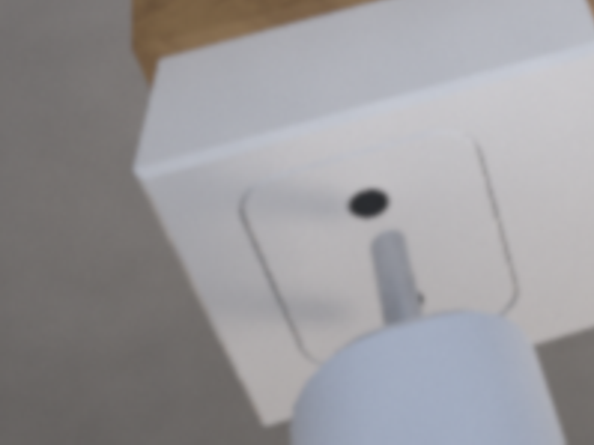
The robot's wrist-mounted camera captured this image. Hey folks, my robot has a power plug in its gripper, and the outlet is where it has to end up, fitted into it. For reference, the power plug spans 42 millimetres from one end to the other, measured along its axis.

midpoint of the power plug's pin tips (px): (389, 297)
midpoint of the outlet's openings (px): (387, 255)
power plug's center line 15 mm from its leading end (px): (413, 421)
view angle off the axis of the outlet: 52°
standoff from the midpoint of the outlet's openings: 4.0 mm
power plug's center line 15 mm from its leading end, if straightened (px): (398, 428)
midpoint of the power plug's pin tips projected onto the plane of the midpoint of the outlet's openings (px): (387, 267)
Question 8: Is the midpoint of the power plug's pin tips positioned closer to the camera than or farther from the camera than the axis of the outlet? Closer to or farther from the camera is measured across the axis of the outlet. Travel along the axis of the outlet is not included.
farther
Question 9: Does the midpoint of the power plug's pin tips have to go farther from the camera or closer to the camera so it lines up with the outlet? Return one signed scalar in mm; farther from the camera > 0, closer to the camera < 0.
-2.3
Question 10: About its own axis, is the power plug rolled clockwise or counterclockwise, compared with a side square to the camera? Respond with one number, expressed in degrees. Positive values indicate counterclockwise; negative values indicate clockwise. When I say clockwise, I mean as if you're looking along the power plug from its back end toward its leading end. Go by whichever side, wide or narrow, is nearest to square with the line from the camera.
-6
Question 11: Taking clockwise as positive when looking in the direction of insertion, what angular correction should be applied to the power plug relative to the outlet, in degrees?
-12°
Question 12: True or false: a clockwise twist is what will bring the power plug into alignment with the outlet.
False
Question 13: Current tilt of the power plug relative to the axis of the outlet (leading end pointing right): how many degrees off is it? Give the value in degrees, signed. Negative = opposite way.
-6
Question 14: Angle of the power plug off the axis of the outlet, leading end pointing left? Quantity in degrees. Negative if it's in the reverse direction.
+6
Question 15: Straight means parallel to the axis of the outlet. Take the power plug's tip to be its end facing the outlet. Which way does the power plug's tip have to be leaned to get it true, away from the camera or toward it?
Toward
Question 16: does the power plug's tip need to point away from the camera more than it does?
no
